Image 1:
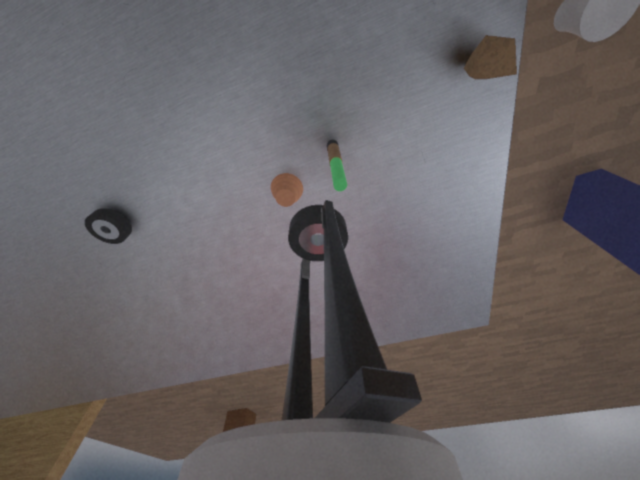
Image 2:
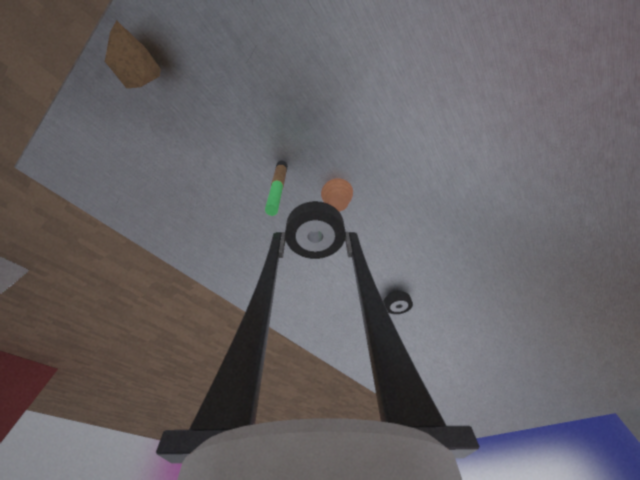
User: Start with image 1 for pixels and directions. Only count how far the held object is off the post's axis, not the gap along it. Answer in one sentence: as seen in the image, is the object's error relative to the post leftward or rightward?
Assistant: Its error is leftward.
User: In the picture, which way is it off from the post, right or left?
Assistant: left
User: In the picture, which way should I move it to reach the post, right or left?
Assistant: right
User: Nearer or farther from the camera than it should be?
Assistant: farther
